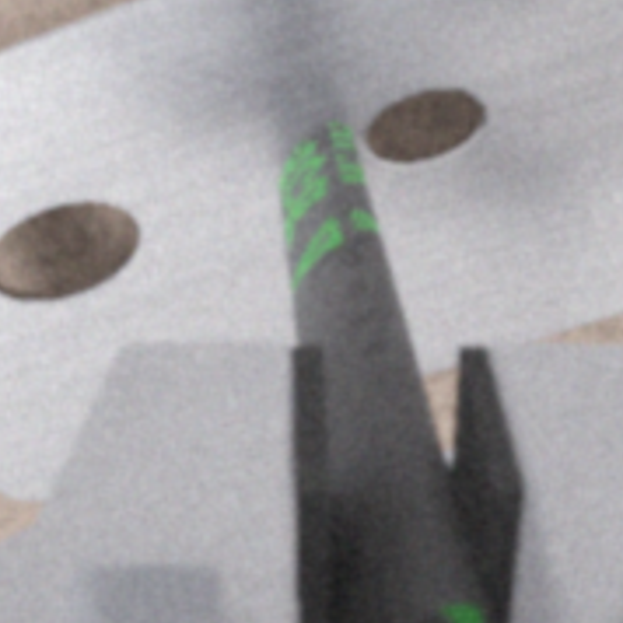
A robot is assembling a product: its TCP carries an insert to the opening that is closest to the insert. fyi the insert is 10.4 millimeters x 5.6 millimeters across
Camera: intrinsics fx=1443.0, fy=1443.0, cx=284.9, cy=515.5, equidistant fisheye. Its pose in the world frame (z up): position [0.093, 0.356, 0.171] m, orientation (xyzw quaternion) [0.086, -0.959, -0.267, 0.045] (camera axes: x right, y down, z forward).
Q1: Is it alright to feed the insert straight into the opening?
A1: No. Roll the insert 40 deg clockwise, as seen from its back end. Shift the insert 11.2 mm to the right. Then push it straight in.

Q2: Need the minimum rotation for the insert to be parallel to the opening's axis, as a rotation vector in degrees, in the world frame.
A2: [0, 0, 0]

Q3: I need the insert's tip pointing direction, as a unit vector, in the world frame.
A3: [0.00, 0.00, -1.00]

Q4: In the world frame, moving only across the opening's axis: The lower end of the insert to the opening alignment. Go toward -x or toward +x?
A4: -x

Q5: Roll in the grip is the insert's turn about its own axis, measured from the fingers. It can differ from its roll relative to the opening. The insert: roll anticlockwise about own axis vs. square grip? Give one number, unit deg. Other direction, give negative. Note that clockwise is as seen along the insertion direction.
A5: -31
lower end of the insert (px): [315, 167]
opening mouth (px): [425, 127]
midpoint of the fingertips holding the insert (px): [385, 470]
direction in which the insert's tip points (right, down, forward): [-0.04, -0.52, 0.85]
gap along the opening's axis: 0.7 mm
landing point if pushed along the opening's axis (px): [315, 164]
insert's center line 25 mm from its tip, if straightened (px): [334, 260]
